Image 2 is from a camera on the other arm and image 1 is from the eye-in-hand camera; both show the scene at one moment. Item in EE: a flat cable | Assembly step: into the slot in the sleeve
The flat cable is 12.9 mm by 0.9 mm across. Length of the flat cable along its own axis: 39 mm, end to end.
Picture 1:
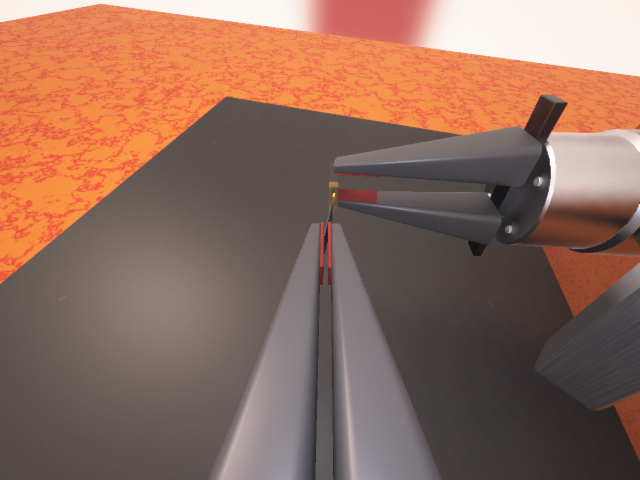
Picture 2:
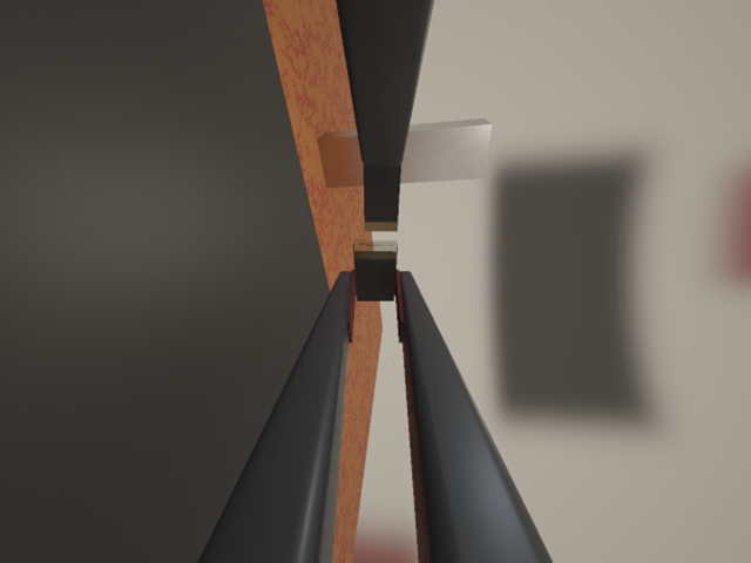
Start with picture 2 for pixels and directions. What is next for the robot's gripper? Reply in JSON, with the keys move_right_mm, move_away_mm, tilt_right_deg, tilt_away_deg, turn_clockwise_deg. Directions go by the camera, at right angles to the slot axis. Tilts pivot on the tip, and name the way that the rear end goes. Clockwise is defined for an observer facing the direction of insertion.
{"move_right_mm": -2.2, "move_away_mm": 0.1, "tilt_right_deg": 0, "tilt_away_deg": -8, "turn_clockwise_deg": 0}
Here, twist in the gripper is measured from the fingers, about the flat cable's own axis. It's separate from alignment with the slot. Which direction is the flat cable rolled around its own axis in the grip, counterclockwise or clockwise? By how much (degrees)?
0 deg
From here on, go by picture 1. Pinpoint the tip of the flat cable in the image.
(333, 202)
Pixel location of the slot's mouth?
(333, 198)
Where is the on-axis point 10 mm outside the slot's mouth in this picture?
(333, 208)
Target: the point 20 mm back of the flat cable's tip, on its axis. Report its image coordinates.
(329, 222)
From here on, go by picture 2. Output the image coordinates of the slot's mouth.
(375, 244)
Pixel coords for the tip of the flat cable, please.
(381, 231)
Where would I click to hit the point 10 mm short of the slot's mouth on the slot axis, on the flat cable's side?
(375, 224)
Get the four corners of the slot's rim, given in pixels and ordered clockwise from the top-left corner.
(358, 242), (392, 243), (392, 245), (358, 245)
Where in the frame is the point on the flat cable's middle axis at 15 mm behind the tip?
(381, 194)
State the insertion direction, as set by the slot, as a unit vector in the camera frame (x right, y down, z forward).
[0.00, 0.68, 0.73]
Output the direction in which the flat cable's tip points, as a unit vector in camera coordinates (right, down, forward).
[-0.01, 0.78, 0.63]
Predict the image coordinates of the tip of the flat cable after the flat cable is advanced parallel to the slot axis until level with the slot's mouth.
(380, 244)
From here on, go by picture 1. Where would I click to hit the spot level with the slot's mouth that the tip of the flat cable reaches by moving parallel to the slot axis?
(333, 195)
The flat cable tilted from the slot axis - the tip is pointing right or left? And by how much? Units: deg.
8 deg right
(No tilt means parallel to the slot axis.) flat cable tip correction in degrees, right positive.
-8
